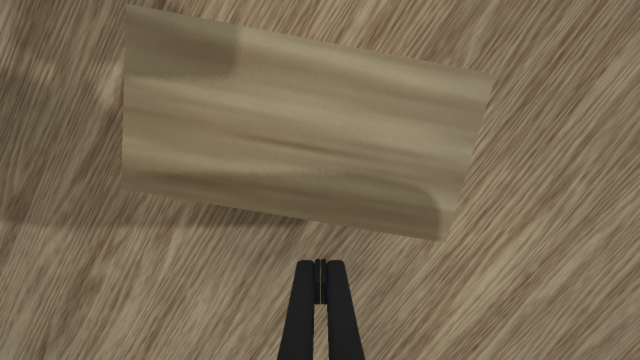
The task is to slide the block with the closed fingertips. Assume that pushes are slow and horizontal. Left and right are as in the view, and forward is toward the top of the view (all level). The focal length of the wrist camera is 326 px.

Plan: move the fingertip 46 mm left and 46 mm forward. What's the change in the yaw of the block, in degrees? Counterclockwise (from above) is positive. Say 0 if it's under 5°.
-17

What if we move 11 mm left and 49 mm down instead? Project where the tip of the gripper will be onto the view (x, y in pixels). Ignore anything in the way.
[299, 221]

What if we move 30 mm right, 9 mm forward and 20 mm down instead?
[391, 227]

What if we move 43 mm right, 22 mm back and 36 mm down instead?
[406, 272]
